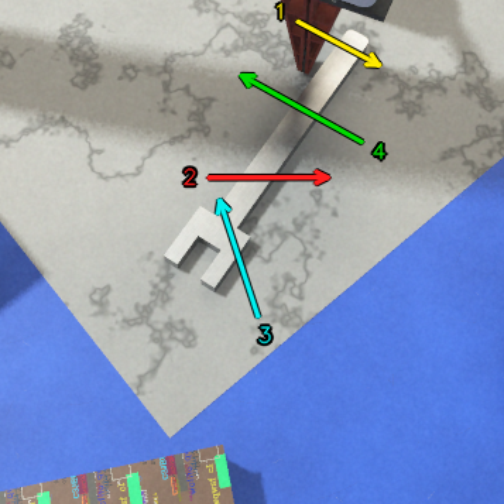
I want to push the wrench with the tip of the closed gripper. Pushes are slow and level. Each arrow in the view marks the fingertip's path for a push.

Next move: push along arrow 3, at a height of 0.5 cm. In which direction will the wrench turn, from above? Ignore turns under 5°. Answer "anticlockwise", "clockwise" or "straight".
clockwise
